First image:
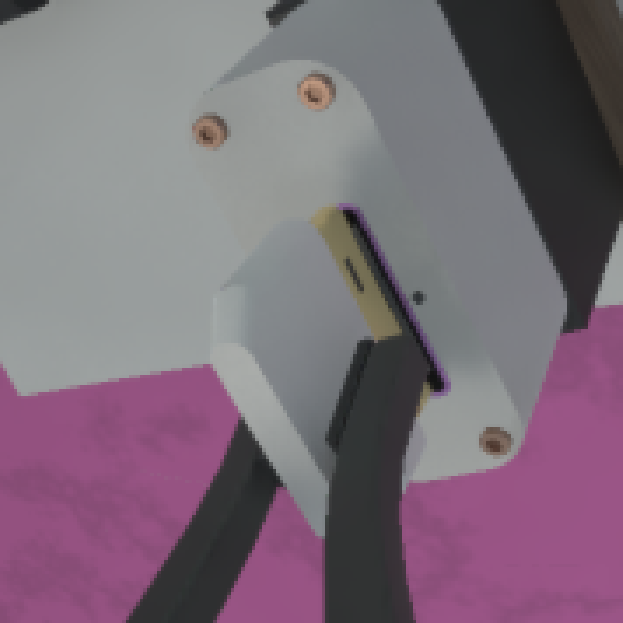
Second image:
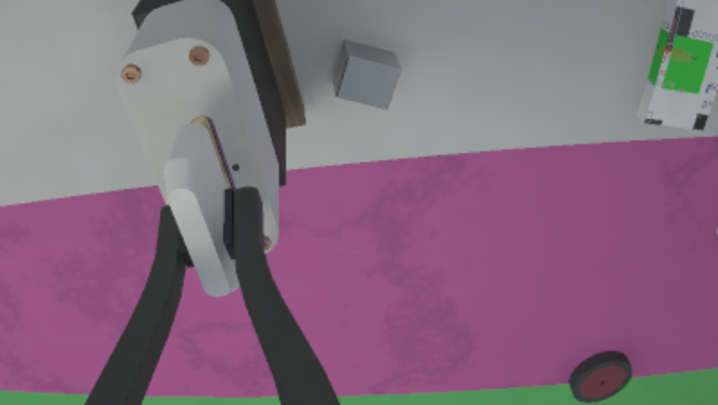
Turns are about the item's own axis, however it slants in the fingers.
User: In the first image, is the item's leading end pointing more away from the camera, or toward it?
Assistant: away
